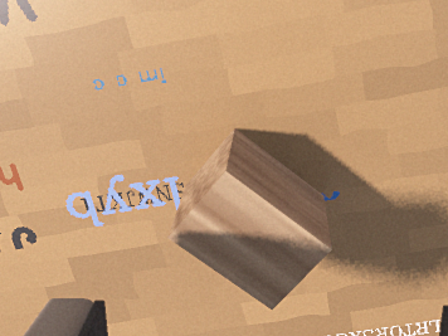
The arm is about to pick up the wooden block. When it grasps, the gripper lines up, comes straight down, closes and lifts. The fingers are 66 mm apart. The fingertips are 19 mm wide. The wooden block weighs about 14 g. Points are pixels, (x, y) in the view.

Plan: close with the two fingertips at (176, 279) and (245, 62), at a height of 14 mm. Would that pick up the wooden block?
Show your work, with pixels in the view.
Way in: clear.
The fingers overlap it by 15 mm from their tips.
Width at the pads: 26 mm
Once gripped, the pads press on it about 10° from head-on.
Weight: about 14 g
Center of mass: (252, 214), 12 mm horizontally from the middle of where it's gripped
The pads can hold that.
Answer: Yes.
